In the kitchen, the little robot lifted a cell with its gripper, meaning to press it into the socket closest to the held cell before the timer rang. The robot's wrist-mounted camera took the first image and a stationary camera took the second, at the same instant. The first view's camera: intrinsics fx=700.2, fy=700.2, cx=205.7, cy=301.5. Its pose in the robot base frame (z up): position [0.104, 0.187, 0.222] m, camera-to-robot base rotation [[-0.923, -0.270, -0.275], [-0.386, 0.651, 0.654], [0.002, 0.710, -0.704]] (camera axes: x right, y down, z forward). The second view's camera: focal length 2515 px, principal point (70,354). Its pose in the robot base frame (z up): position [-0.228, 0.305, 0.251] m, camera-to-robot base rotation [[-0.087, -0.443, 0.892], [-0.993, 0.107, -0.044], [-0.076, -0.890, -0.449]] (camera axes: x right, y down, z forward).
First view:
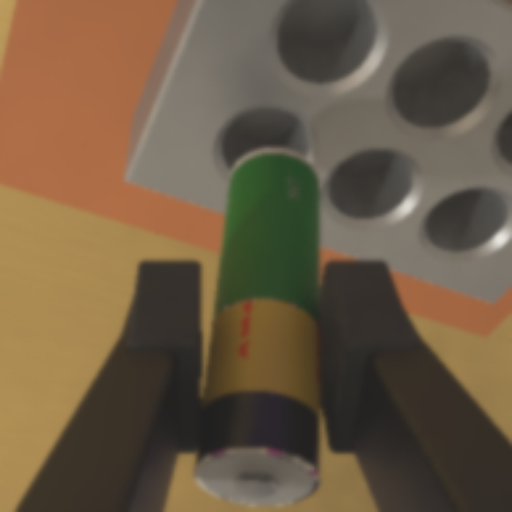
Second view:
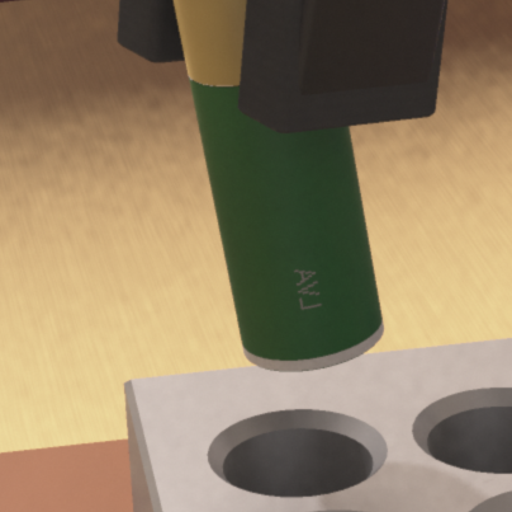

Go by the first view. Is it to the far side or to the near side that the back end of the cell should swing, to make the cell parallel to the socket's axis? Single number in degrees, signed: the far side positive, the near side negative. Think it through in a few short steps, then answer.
Tip at (274,182)
50 mm back along its center line: (261,392)
If it were straight, that would be at (297,376)
The difference has a component of 15.0 px to the far side
At about 3.99 px/mm, that's 15.0 / 3.99 = 3.8 mm
Its back end leans asin(3.8 / 50) = 4° that way, so its tip points to the near side
=> -4
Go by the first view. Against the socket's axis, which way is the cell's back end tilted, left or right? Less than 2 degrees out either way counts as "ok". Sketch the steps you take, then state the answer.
Tip at (274,182)
50 mm back along its center line: (261,392)
If it were straight, that would be at (297,376)
The difference has a component of 38.1 px left
At about 6.48 px/mm, that's 38.1 / 6.48 = 5.9 mm
Its back end leans asin(5.9 / 50) = 7° that way, so its tip points right
=> Left
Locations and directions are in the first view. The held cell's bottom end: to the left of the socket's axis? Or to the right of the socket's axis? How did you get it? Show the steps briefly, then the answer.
Tip at (274,182), socket at (266,152)
Gap along the axis ≈ 15.5 mm
Pushed straight in, it lands at (269,140)
Its miss has a component of 4.5 px right
Scale that way ≈ 4.58 px/mm
Offset = 4.5 / 4.58 = 1.0 mm
=> Right
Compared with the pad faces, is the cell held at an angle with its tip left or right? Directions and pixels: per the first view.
Right
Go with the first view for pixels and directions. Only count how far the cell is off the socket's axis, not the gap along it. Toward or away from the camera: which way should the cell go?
Away from the camera
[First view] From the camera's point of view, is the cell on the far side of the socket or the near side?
The near side
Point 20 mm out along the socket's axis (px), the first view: (272,207)
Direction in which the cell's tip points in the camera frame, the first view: [0.10, -0.77, 0.63]
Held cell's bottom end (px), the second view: (314,341)
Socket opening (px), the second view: (297,451)
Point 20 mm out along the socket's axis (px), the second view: (291,314)
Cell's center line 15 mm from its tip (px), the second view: (294,234)
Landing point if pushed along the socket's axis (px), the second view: (317,447)
